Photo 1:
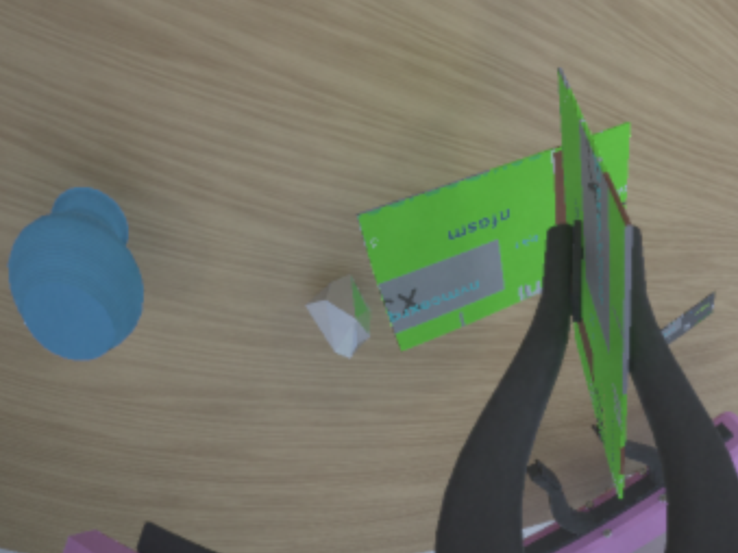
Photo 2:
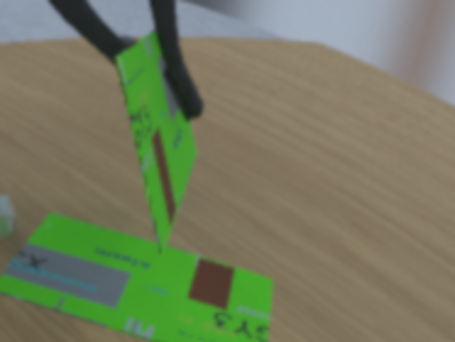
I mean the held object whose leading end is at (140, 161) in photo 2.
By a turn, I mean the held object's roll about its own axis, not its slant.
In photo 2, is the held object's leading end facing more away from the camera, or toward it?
toward
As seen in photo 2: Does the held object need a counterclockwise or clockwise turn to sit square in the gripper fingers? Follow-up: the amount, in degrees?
counterclockwise, 12.3°
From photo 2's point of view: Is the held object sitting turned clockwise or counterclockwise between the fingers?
clockwise
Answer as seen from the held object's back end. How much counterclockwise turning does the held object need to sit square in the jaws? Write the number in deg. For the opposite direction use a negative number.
-12.3
